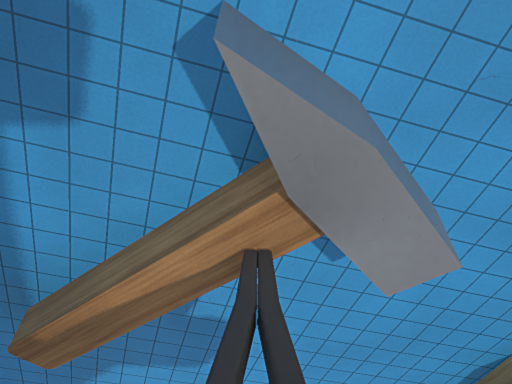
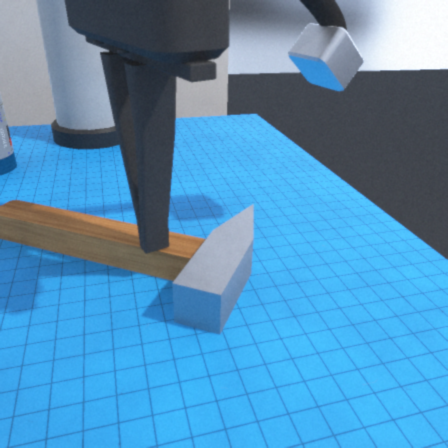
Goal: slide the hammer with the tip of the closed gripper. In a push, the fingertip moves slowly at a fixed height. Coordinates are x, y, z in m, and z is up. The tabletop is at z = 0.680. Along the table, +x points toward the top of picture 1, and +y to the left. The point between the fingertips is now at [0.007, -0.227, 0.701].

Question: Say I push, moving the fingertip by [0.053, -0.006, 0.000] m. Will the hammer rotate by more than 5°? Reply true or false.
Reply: true
